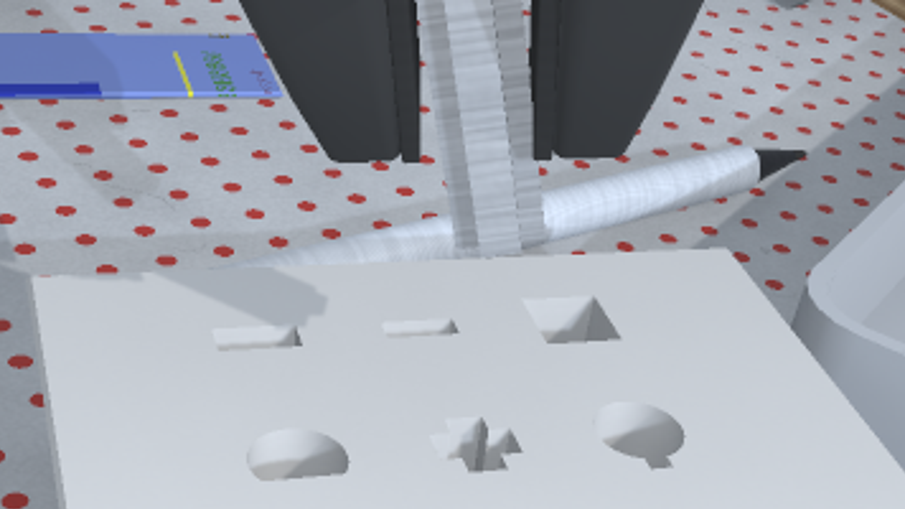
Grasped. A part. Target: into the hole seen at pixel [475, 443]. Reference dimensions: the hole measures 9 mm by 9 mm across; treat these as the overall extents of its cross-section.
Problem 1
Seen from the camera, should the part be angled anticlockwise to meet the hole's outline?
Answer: Yes
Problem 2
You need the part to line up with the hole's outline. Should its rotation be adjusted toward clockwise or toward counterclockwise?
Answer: It should be adjusted toward counterclockwise.
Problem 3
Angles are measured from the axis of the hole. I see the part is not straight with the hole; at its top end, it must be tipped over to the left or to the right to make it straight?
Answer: It must be tipped to the right.
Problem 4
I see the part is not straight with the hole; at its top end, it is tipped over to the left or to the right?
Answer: It is tipped to the left.
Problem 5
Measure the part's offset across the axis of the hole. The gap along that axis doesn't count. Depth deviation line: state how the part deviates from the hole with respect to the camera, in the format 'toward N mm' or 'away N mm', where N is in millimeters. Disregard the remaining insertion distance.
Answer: away 8.9 mm
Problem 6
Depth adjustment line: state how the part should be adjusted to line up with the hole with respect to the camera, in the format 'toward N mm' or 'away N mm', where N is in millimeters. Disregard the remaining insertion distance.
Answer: toward 8.9 mm
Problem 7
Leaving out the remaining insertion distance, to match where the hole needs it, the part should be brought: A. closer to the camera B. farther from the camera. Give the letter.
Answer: A
